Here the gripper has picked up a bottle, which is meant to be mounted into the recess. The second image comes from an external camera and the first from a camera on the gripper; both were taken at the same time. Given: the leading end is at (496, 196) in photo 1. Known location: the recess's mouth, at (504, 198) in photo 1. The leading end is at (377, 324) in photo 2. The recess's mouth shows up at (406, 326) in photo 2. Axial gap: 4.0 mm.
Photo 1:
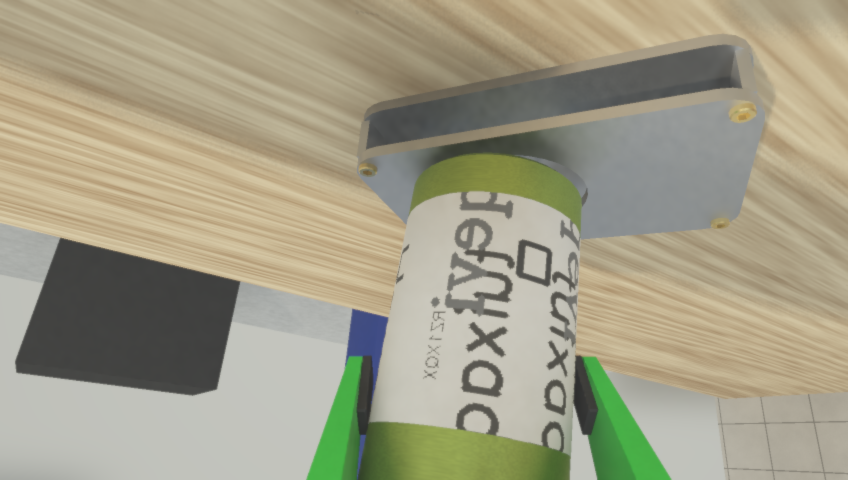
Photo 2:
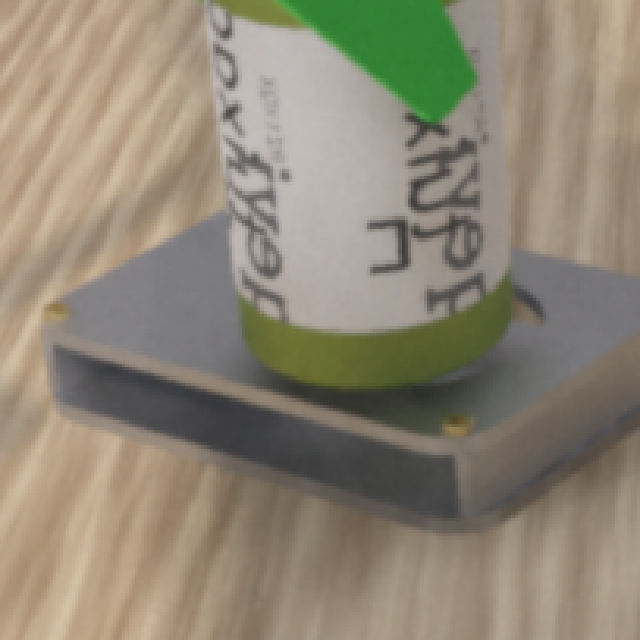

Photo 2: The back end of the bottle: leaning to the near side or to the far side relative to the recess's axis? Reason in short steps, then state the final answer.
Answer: If it were straight, the bottle would be seen about 65° from end-on
It's seen about 60° from end-on
Its back end leans 65 - 60 = 5° to the near side, so its leading end points to the far side
Final answer: Near side

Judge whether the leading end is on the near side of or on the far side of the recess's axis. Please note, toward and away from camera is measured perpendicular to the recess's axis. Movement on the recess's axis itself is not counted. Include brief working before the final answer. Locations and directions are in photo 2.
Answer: Photo 2: leading end at (377, 324), recess at (406, 326)
Photo 1: leading end at (496, 196), recess at (504, 198)
Let g be the gap along the axis, d the offset away from photo 2's camera, and s the offset to the right in photo 2
s ≈ -5.6 mm
In photo 2 it looks 0.7 mm out along the axis: 0.91 g + 0.42 d = 0.7
In photo 1 it looks -2.5 mm across the axis (right is positive): 0.83 d - 0.56 s = -2.5
Solving: g = 3.9 mm, d = -6.8 mm
Final answer: Near side

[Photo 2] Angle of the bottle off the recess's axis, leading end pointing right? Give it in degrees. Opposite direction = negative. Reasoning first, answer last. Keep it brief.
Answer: Leading end at (377, 324)
50 mm back along its center line: (357, 89)
If it were straight, that would be at (353, 80)
The difference has a component of 3.6 px right
At about 5.43 px/mm, that's 3.6 / 5.43 = 0.7 mm
Its back end leans asin(0.7 / 50) = 1° that way, so its leading end points left
Final answer: -1
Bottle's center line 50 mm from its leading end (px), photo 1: (477, 350)
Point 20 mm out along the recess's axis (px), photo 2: (397, 231)
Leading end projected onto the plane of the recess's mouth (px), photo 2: (379, 343)
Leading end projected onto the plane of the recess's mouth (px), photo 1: (496, 185)

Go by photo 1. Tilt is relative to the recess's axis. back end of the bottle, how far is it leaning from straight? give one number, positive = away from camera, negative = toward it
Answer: -2°

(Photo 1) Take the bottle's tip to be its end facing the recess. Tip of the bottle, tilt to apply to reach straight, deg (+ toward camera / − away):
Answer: 2°

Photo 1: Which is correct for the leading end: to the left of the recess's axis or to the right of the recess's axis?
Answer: Left

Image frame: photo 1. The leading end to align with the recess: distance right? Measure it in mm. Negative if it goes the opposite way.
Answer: 2.6
